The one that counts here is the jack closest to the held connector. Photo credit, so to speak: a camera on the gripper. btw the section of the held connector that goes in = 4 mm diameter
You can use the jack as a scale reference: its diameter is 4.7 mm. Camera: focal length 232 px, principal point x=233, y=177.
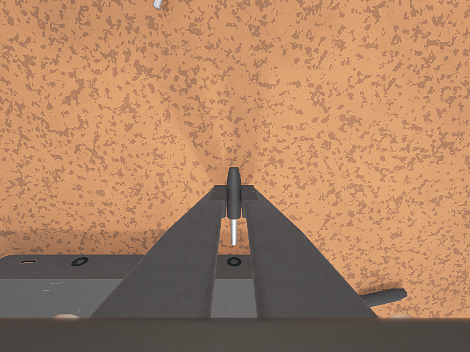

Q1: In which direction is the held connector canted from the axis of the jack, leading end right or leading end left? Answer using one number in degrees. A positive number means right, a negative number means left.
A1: 0.0
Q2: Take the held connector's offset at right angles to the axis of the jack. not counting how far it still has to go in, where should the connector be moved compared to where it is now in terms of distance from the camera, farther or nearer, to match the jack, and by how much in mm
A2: farther, 3 mm
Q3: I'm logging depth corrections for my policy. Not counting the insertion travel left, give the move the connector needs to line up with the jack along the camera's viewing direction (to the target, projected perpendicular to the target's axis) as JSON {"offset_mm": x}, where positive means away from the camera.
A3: {"offset_mm": 3}
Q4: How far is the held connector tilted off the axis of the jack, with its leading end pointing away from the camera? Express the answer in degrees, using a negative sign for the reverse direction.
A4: 0.0
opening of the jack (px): x=234, y=261
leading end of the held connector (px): x=234, y=244
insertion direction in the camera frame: [0.00, 0.96, 0.27]
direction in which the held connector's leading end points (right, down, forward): [0.00, 0.96, 0.27]
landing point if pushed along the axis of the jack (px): x=234, y=264
